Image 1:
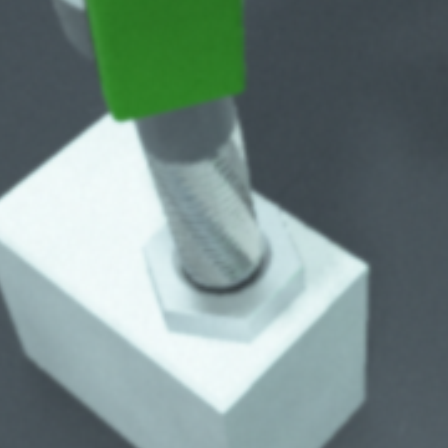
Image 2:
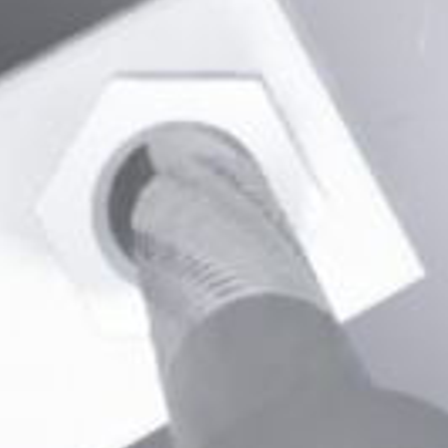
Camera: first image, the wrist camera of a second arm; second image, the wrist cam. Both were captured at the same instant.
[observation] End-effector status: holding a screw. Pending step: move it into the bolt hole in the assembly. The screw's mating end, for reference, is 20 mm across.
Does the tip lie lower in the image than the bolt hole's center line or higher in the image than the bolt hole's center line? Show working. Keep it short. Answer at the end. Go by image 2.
Tip at [205, 224], bolt hole at [181, 208]
Gap along the axis ≈ 6.3 mm
Pushed straight in, it lands at [207, 214]
Its miss has a component of 6.6 px toward the bottom of the picture
Scale that way ≈ 7.37 px/mm
Offset = 6.6 / 7.37 = 0.9 mm
Final answer: Lower
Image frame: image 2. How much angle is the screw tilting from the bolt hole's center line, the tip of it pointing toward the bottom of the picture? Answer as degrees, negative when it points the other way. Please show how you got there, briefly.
Tip at [205, 224]
50 mm back along its center line: [255, 365]
If it were straight, that would be at [180, 322]
The difference has a component of 47.9 px toward the bottom of the picture
At about 9.77 px/mm, that's 47.9 / 9.77 = 4.9 mm
Its tail end leans asin(4.9 / 50) = 6° that way, so its tip points toward the top of the picture
Final answer: -6
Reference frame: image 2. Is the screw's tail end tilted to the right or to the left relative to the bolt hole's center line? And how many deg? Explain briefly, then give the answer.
Tip at [205, 224]
50 mm back along its center line: [255, 365]
If it were straight, that would be at [180, 322]
The difference has a component of 74.4 px to the right
At about 9.82 px/mm, that's 74.4 / 9.82 = 7.6 mm
Its tail end leans asin(7.6 / 50) = 9° that way, so its tip points to the left
Final answer: 9° right
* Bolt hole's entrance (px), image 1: [221, 254]
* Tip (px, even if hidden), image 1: [220, 251]
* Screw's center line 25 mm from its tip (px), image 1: [207, 199]
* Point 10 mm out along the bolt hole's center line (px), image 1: [218, 229]
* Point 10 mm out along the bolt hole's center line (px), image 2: [176, 223]
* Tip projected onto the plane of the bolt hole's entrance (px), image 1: [223, 267]
